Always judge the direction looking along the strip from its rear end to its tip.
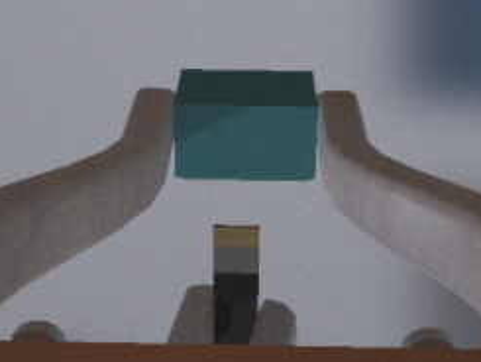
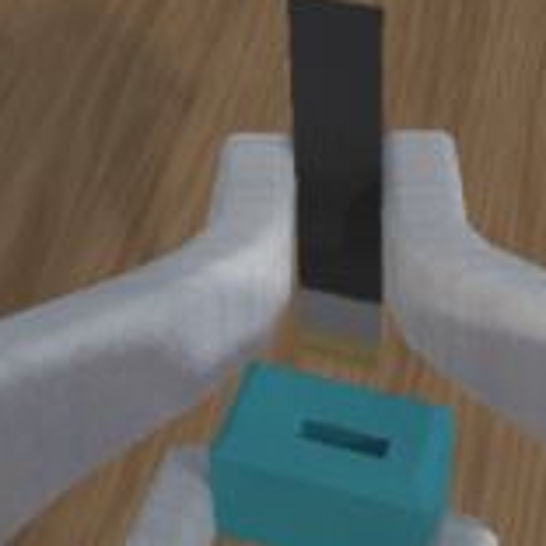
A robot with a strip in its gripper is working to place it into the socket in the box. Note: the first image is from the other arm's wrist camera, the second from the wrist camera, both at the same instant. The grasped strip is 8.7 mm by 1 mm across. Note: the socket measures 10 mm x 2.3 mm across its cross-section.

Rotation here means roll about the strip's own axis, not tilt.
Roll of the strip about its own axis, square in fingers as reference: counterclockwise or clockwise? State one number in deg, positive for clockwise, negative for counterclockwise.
+16
